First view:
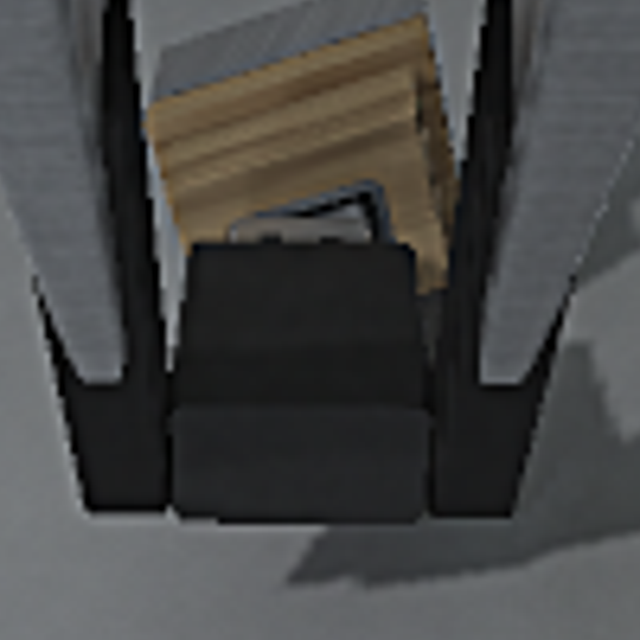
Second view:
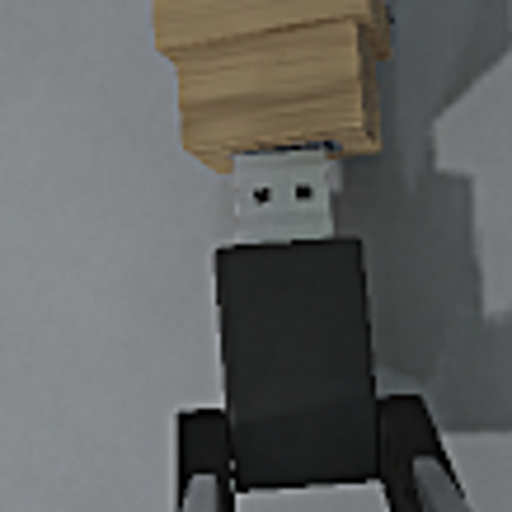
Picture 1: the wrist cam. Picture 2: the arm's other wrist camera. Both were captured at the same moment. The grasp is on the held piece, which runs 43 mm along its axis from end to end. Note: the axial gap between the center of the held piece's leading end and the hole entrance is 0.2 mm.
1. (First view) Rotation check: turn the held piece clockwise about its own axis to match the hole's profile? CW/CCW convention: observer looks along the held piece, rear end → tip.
no
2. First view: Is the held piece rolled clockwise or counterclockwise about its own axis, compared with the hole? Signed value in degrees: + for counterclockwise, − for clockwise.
-17
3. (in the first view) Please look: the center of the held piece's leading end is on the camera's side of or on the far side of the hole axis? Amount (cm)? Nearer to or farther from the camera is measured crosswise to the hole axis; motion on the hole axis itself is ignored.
far side, 0.02 cm
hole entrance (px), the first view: [311, 239]
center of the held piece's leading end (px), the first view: [300, 241]
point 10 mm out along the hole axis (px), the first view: [310, 282]
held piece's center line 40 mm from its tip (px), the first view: [299, 450]
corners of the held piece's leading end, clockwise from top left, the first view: [233, 215], [368, 215], [366, 267], [233, 267]
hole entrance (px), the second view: [285, 152]
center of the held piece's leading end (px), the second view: [278, 154]
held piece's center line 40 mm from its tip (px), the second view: [304, 465]
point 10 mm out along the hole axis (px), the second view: [291, 229]
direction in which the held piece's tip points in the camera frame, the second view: [-0.08, -0.99, 0.06]
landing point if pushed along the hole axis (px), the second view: [278, 153]
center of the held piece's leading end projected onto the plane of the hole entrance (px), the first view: [300, 240]
